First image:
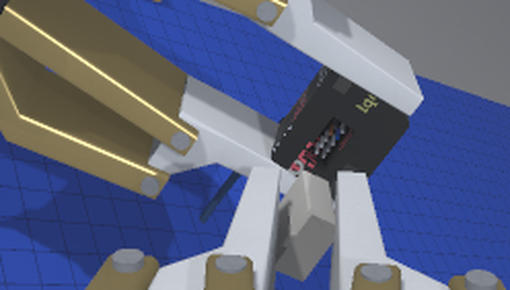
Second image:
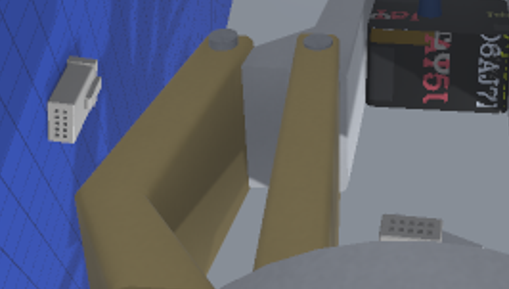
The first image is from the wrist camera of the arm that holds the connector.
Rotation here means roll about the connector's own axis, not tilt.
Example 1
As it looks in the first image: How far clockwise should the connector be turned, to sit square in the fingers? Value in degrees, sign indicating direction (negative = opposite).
-28.9
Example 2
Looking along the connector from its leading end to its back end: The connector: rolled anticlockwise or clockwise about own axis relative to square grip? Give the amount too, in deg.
Anticlockwise, 28.9°
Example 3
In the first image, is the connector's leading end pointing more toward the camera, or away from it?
Away
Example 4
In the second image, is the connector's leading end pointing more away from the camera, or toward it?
Toward
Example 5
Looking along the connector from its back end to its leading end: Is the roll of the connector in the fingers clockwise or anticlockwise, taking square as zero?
Clockwise
